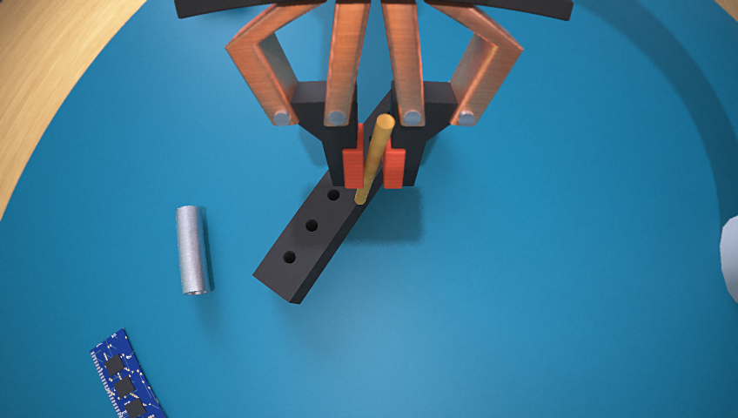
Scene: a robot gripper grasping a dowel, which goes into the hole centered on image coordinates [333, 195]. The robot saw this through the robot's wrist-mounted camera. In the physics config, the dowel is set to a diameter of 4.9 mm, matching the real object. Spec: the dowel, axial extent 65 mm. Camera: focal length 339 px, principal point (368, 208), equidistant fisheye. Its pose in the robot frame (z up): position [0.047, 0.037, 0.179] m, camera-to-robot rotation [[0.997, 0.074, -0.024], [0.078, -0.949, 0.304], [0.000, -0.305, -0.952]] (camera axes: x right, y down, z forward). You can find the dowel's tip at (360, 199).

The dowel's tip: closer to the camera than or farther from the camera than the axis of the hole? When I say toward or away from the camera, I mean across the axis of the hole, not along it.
closer
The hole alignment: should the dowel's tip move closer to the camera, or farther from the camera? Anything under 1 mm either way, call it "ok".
farther
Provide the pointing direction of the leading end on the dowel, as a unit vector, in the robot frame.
[-0.13, -0.01, -0.99]
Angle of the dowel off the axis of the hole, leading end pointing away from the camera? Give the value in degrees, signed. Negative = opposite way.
2
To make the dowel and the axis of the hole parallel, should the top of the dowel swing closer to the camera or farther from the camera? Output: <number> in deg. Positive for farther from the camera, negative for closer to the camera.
2
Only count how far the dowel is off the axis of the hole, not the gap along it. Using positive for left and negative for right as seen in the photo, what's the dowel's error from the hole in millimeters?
-11 mm
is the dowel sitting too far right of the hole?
yes
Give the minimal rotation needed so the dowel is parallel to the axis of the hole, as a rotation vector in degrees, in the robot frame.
[0, -7, 0]
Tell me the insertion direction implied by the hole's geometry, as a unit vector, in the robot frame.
[0.00, 0.00, -1.00]
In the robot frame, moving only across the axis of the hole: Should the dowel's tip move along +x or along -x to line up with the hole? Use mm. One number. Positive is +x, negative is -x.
-12
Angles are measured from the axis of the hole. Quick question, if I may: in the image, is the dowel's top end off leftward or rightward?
It is off 7° rightward.
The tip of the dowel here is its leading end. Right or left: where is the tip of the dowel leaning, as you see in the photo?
left
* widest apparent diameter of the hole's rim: 11 px
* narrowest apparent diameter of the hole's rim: 11 px
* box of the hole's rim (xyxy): [328, 189, 339, 200]
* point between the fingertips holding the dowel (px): (373, 173)
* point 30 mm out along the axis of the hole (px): (325, 167)
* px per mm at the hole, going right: 2.2
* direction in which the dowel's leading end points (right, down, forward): [-0.13, 0.30, 0.95]
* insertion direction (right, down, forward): [0.00, 0.31, 0.95]
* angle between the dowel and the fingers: 24°
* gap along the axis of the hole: 2 mm
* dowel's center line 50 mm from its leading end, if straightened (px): (356, 145)
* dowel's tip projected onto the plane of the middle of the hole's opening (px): (360, 201)
